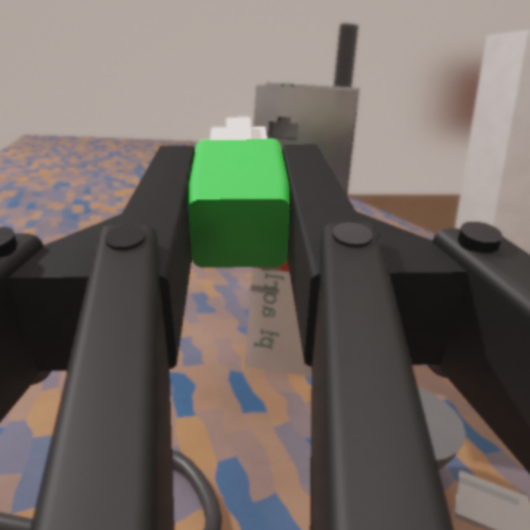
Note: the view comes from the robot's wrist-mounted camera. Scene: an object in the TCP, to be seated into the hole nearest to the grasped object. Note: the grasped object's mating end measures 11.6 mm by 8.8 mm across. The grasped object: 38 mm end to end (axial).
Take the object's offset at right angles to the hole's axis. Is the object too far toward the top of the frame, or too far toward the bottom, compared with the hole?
Too far toward the top
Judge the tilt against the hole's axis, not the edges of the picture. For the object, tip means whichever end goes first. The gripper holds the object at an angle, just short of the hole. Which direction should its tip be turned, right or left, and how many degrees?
Right, 11 degrees
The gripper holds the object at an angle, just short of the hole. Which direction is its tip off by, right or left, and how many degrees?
Left, 11 degrees
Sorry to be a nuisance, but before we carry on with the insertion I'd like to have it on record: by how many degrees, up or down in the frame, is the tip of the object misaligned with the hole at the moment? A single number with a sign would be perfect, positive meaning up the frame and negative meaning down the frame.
+18°
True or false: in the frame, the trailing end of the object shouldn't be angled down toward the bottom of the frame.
True
